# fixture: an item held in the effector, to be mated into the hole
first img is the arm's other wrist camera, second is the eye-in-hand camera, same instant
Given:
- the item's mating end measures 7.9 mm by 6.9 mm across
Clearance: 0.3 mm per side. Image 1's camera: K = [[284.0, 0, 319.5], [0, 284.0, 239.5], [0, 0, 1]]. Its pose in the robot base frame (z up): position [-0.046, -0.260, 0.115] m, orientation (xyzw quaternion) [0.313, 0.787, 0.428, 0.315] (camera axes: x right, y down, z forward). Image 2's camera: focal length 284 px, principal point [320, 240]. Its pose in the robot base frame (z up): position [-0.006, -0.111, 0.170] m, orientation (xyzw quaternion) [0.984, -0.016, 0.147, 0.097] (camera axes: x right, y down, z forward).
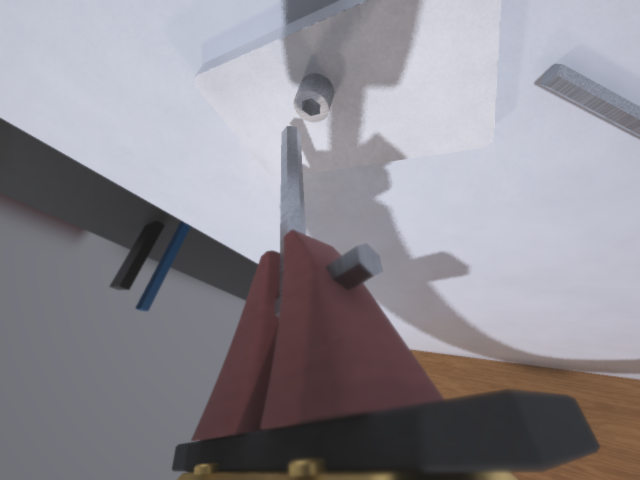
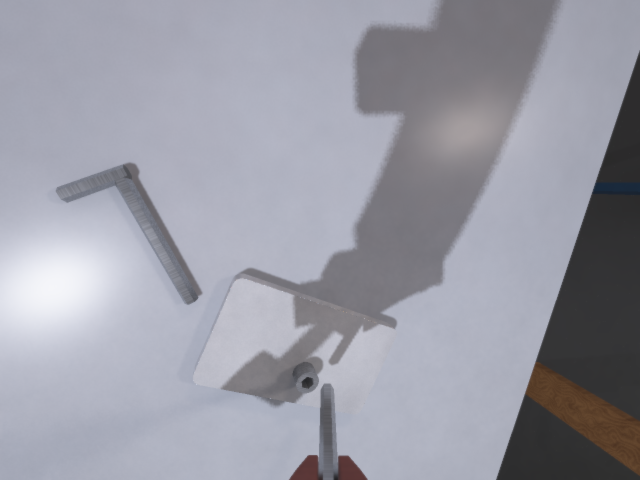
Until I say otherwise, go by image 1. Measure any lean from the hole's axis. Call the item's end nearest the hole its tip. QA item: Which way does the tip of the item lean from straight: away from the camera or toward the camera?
The tip leans 15° away from the camera.
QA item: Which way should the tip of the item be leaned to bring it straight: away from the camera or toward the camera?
The tip should be leaned 15° toward the camera.
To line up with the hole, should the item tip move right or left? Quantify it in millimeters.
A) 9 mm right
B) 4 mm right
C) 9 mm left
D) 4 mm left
B
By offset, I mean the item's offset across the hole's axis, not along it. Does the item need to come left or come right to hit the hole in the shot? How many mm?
Right, 4 mm
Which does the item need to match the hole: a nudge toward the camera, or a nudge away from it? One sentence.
It needs a nudge toward the camera.
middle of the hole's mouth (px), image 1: [311, 107]
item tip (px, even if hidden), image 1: [291, 133]
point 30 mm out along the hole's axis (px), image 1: [290, 164]
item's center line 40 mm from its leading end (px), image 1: [292, 204]
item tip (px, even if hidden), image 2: [327, 388]
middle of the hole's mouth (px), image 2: [307, 382]
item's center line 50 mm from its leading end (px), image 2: [328, 458]
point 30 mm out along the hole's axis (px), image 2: [322, 421]
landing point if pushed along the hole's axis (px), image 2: [323, 380]
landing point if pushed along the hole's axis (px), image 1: [296, 120]
